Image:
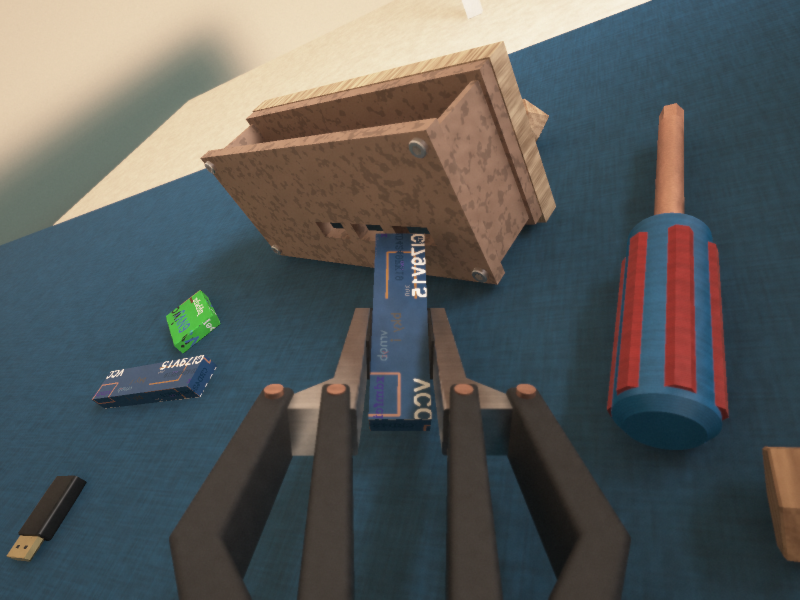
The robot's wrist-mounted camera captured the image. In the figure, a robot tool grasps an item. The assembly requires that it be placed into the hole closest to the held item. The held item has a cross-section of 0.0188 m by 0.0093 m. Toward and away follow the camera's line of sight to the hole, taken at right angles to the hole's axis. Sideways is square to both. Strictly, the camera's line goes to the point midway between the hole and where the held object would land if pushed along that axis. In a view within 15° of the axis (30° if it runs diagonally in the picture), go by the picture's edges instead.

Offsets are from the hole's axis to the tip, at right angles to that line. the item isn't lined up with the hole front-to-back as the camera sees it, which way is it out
forward, toward the camera

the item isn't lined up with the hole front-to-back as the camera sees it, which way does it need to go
back, away from the camera

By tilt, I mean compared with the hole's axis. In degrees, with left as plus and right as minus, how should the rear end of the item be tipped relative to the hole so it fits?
+27°

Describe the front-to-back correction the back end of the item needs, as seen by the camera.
Leaning away from the camera

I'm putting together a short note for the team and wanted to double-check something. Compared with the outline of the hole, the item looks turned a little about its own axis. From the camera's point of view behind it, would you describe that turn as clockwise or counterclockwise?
Clockwise

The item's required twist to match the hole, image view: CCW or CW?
CCW

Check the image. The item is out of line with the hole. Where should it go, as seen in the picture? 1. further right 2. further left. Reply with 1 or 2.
1
